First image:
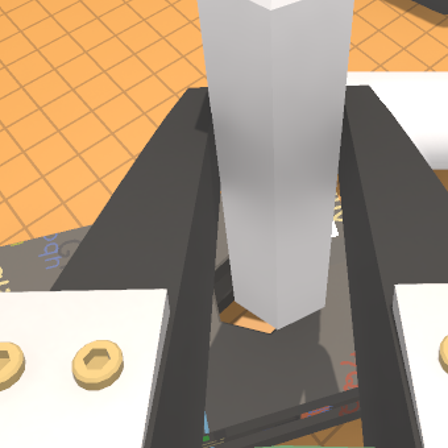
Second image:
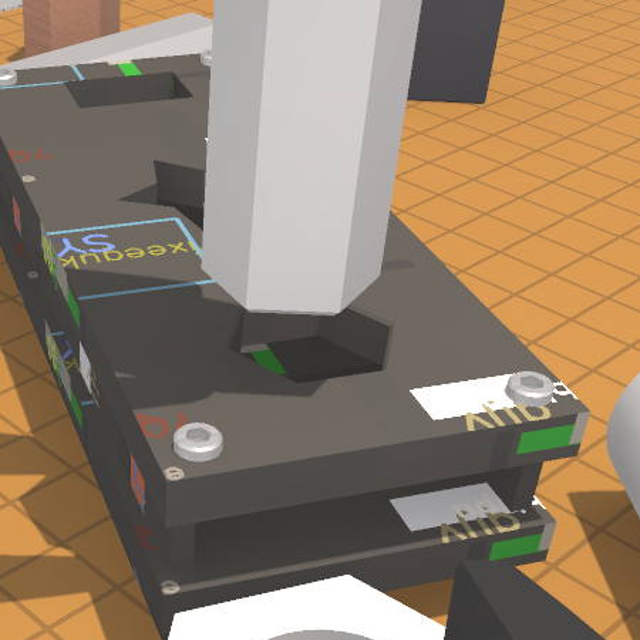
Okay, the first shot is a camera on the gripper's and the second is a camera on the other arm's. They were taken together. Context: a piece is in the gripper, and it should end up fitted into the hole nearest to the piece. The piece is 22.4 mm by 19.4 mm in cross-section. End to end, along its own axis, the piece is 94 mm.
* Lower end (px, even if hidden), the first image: (281, 281)
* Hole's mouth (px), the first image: (257, 285)
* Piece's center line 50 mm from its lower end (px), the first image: (280, 150)
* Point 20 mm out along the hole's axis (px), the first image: (255, 244)
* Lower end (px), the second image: (289, 279)
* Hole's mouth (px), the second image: (311, 335)
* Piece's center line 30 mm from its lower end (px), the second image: (313, 35)
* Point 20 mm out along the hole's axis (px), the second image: (327, 197)
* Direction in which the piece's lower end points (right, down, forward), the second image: [0.00, 0.77, 0.64]
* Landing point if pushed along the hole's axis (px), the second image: (281, 357)
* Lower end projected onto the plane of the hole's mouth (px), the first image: (281, 303)
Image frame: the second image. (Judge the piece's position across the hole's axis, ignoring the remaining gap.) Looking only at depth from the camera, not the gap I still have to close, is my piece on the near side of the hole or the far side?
It's on the near side.
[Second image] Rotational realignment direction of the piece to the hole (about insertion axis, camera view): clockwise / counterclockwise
counterclockwise
